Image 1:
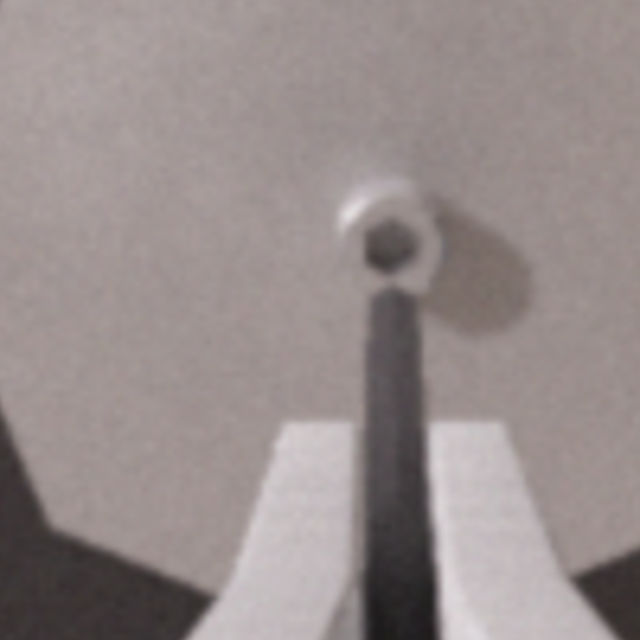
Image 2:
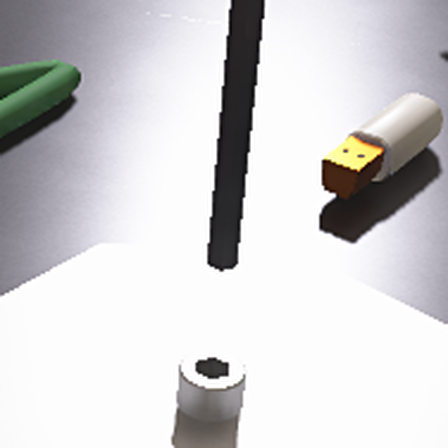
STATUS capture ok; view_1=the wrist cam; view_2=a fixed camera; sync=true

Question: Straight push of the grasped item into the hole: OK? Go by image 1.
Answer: Yes. It's lined up and straight, so guide it straight in.
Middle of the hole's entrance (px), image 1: (391, 247)
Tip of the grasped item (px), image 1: (393, 312)
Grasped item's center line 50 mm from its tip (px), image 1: (399, 550)
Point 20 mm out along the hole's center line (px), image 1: (393, 312)
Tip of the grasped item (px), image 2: (221, 263)
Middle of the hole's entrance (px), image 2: (212, 368)
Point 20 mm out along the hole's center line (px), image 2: (224, 256)
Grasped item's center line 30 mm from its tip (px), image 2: (240, 71)
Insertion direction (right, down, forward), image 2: [-0.05, 0.81, 0.58]
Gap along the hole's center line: 19.0 mm
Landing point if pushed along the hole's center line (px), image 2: (211, 368)
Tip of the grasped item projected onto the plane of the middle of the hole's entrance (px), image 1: (391, 250)
